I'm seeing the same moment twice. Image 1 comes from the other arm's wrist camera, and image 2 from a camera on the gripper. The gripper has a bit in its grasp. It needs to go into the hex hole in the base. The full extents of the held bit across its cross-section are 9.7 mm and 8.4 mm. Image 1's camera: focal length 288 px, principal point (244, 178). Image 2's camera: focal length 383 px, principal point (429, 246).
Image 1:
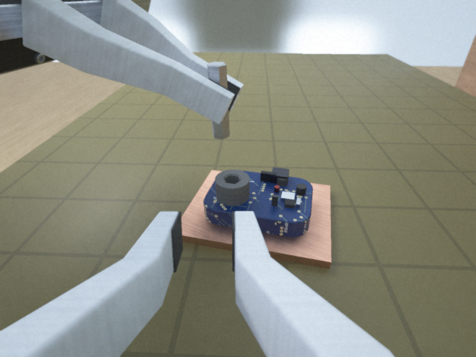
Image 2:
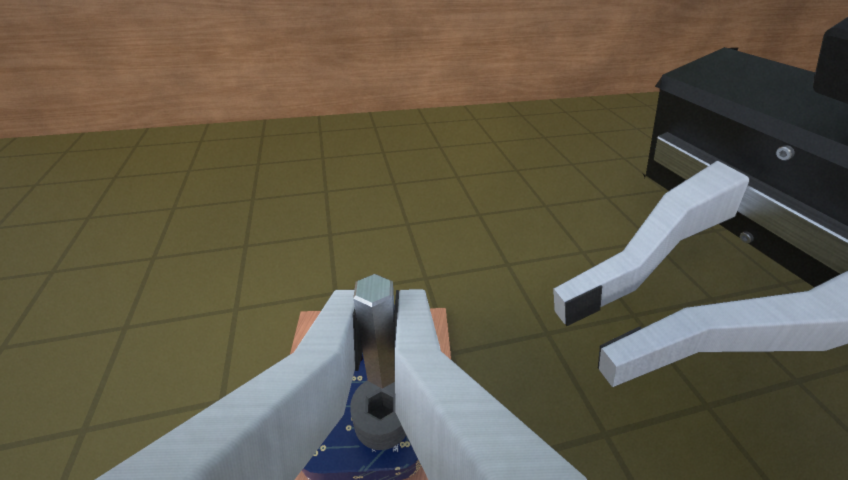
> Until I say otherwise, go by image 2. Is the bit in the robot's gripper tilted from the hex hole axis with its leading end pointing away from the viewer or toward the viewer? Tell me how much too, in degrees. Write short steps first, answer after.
If it were straight, the bit would be seen about 30° from end-on
It's seen about 29° from end-on
Its top leans 30 - 29 = 1° toward the viewer, so its leading end points away from the viewer
Answer: away, 1°
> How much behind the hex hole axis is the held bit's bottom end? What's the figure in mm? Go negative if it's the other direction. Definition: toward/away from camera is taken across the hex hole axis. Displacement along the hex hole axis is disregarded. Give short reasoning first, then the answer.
Image 2: leading end at (383, 373), hex hole at (380, 403)
Image 1: leading end at (221, 136), hex hole at (232, 178)
Let g be the gap along the axis, d the offset away from image 2's camera, and s the offset to the right in image 2
s ≈ 1.8 mm
In image 2 it looks 7.8 mm out along the axis: 0.45 g + 0.9 d - 0.01 s = 7.8
In image 1 it looks 23.0 mm out along the axis: 0.84 g - 0.08 d - 0.54 s = 23.0
Solving: g = 28.0 mm, d = -5.3 mm
Answer: -5.3
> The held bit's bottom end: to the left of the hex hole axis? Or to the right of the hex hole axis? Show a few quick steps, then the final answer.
Leading end at (383, 373), hex hole at (380, 403)
Gap along the axis ≈ 28.1 mm
Pushed straight in, it lands at (387, 417)
Its miss has a component of 5.3 px to the right
Scale that way ≈ 2.99 px/mm
Offset = 5.3 / 2.99 = 1.8 mm
Answer: right
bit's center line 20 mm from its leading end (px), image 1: (218, 99)
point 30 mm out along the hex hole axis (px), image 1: (231, 131)
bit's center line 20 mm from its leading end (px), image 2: (378, 333)
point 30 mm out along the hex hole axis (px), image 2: (375, 355)
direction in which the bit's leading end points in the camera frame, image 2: [-0.02, 0.73, 0.68]
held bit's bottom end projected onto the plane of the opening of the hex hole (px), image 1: (223, 179)
